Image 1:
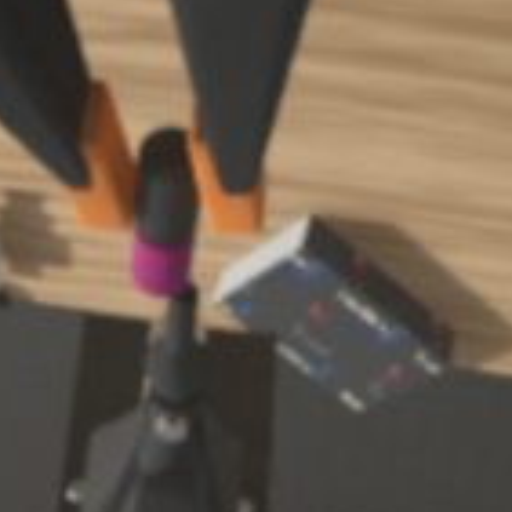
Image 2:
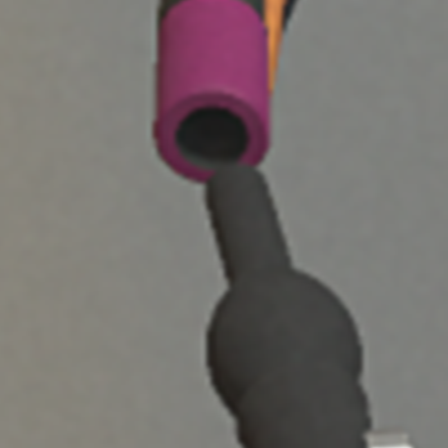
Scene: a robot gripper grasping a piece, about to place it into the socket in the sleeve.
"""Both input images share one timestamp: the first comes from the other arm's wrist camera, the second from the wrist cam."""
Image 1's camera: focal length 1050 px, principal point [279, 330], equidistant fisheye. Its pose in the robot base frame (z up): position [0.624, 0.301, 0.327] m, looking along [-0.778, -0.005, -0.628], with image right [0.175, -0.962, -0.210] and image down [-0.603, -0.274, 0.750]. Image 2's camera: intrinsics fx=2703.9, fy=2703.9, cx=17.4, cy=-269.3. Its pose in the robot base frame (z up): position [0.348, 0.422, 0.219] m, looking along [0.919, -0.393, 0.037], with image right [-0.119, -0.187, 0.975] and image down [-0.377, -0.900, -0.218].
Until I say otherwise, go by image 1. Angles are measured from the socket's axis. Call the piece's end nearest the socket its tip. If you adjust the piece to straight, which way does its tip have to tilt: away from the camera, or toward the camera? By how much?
Toward the camera, 9 degrees
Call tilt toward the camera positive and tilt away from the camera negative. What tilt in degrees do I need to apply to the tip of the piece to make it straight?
+9°
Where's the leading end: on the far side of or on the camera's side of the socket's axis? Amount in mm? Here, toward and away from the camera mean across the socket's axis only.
camera's side, 2 mm
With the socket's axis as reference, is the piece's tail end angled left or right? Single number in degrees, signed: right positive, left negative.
1
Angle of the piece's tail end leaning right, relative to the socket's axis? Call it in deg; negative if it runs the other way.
1
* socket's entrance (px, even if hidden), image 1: [160, 273]
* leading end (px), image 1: [183, 290]
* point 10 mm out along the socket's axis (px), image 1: [157, 307]
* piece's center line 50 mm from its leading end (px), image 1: [168, 463]
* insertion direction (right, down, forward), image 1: [0.15, -0.45, -0.88]
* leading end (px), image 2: [235, 188]
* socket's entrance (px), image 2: [212, 137]
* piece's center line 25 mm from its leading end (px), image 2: [302, 417]
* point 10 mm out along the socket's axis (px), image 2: [212, 217]
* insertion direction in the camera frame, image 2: [0.07, -0.40, 0.91]
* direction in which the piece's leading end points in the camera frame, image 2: [-0.10, -0.42, 0.90]
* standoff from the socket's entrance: 1 mm
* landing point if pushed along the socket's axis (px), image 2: [234, 180]
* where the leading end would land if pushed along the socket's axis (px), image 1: [184, 287]
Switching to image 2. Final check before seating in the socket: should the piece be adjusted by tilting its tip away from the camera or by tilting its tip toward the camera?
It should be adjusted by tilting its tip 2° away from the camera.
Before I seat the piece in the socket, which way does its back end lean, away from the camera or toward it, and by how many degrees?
Away from the camera, by 2 degrees.
